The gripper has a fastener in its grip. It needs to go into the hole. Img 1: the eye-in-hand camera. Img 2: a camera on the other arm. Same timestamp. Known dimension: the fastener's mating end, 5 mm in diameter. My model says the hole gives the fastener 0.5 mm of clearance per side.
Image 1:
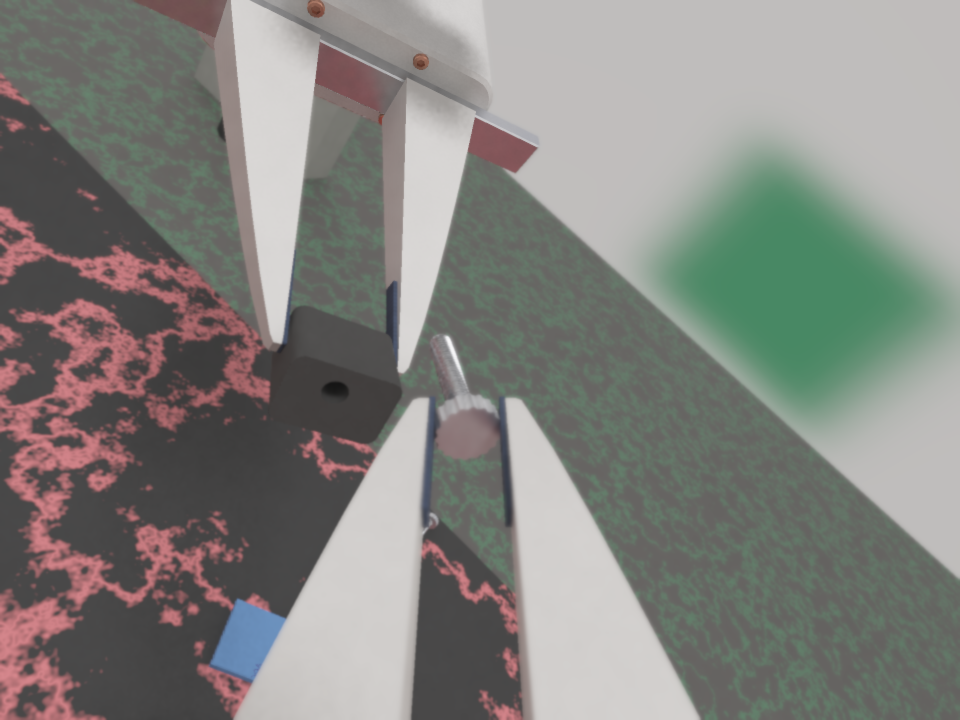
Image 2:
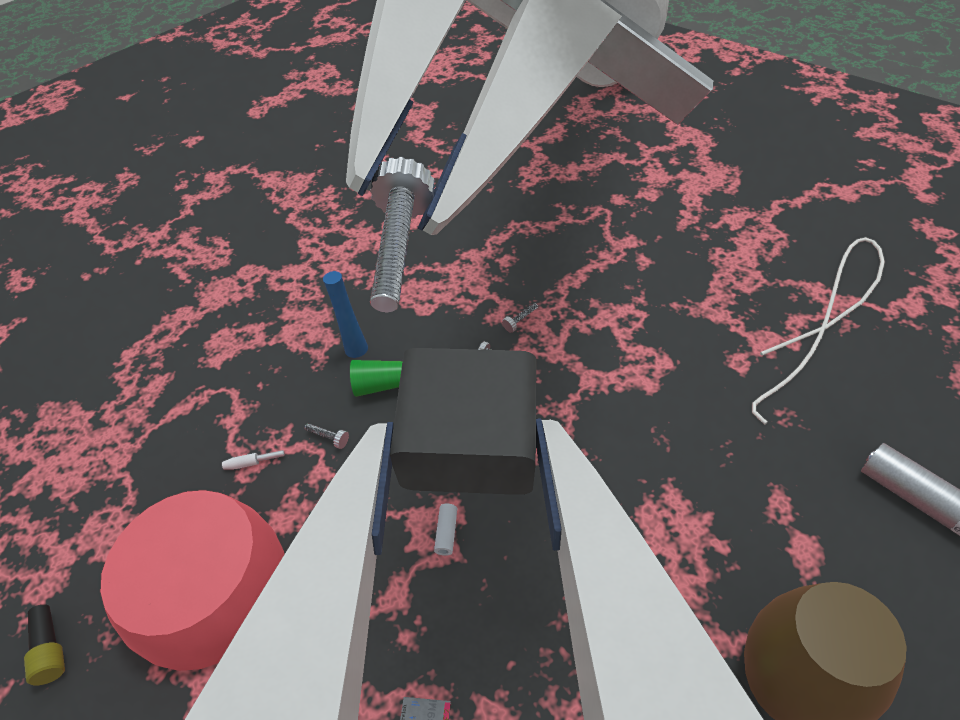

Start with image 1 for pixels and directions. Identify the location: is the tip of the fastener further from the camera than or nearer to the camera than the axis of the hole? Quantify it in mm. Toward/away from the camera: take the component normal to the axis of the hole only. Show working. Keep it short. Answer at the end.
Image 1: tip at x=439, y=343, hole at x=335, y=392
Image 2: tip at x=384, y=304, hole at x=477, y=368
Let g be the gap along the axis, d the offset away from image 1's camera, and s the offset to the right in image 1
s ≈ 23.6 mm
In image 1 it looks -8.5 mm out along the axis: 0.6 g + 0.79 d - 0.11 s = -8.5
In image 2 it looks 9.7 mm out along the axis: 0.86 g - 0.45 d + 0.26 s = 9.7
Solving: g = 0.2 mm, d = -7.6 mm
=> 7.6 mm nearer
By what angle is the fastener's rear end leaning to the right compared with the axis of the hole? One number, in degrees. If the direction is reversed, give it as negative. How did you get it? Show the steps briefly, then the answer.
Tip at x=439, y=343
20 mm back along its center line: x=458, y=401
If it were straight, that would be at x=458, y=401
The difference has a component of 0.0 px to the left
At about 5.35 px/mm, that's 0.0 / 5.35 = 0.0 mm
Its rear end leans asin(0.0 / 20) = 0° that way
=> 0
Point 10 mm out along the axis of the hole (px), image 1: x=337, y=422
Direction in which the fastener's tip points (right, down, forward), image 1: [-0.21, -0.56, 0.80]
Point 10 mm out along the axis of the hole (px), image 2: x=480, y=325
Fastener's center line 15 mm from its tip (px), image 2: x=394, y=237
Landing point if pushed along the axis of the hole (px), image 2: x=384, y=305
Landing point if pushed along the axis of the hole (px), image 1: x=439, y=343
